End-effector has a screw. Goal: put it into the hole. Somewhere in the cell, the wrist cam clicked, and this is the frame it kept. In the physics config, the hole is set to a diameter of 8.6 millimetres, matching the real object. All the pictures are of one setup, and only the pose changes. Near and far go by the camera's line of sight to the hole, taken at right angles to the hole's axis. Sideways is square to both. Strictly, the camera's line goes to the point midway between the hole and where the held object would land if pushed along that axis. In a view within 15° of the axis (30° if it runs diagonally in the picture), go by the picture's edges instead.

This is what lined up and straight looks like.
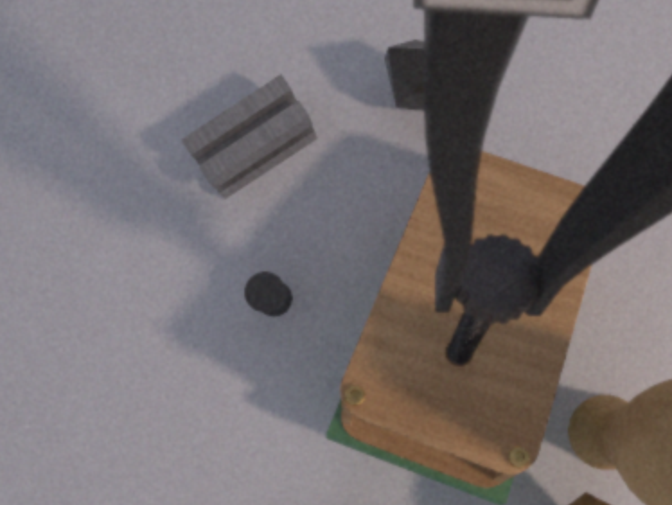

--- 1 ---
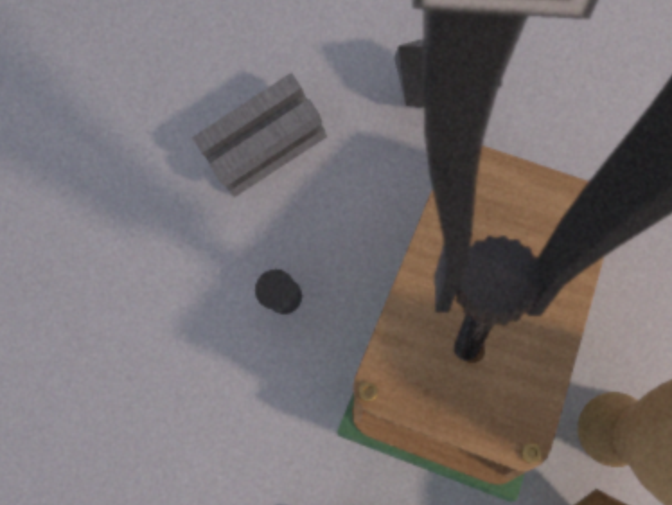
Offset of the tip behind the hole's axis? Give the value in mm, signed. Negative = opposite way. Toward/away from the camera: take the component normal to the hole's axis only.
-0.9

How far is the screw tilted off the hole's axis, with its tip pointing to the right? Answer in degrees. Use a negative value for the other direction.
+1.3

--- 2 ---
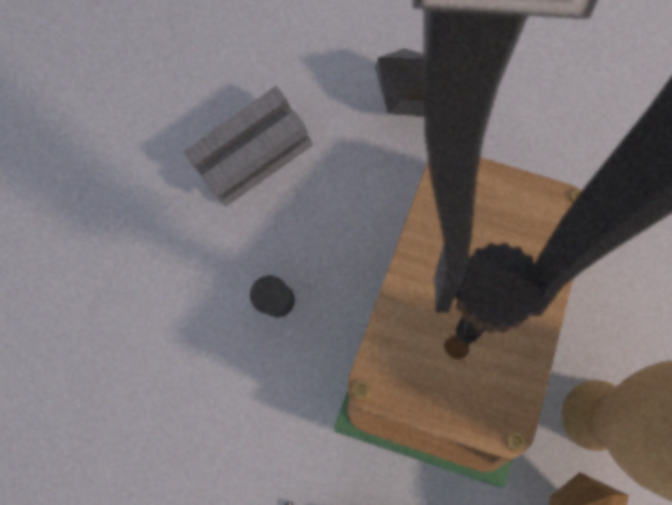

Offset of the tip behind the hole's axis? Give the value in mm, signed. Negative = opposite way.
+1.4

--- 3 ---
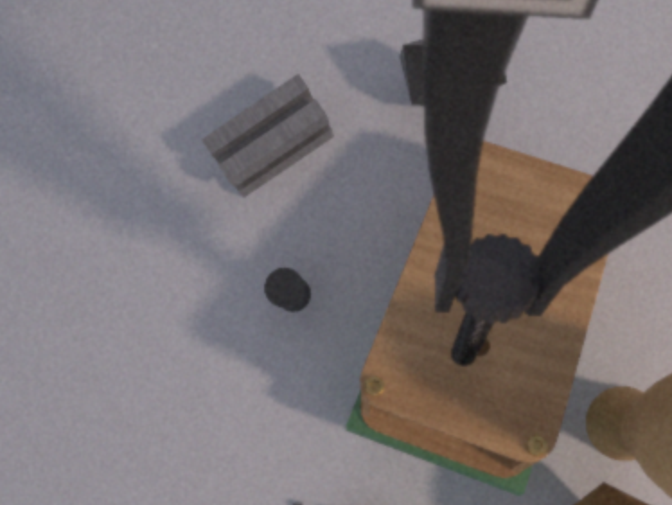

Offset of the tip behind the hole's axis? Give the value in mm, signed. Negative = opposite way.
-5.7

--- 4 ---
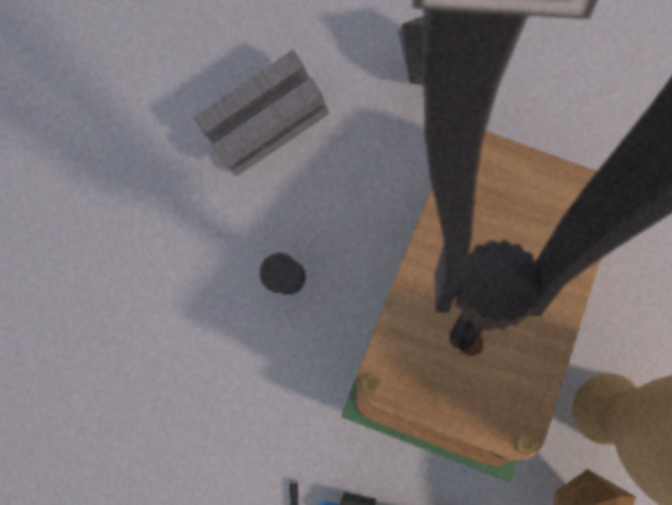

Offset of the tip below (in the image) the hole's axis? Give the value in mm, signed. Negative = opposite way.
-0.1

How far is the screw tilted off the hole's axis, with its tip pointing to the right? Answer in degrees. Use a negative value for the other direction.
+0.9

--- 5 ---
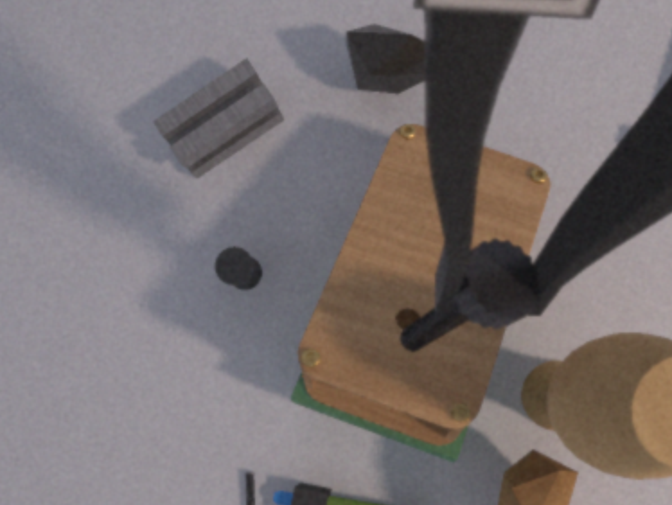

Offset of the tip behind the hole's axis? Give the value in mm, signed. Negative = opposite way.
-11.5

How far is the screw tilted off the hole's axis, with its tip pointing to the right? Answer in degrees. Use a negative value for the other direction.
-17.5
